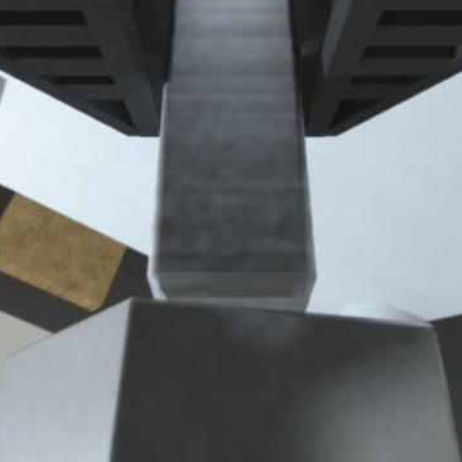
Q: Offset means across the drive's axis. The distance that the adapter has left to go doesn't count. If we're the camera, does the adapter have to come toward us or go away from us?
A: away from us
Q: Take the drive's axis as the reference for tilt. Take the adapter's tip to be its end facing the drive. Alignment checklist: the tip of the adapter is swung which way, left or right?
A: right
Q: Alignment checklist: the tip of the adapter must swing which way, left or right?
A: left
